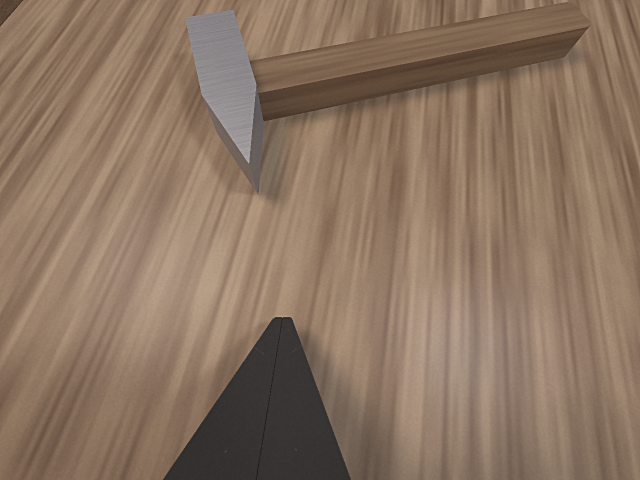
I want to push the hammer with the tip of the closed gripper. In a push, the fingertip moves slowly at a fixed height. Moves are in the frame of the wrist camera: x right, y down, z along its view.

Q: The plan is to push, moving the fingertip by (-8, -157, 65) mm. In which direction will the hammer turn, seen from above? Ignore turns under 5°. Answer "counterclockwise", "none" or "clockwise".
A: counterclockwise

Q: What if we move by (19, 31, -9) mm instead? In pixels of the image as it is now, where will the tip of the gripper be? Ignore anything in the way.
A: (336, 423)

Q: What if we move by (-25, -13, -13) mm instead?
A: (200, 294)
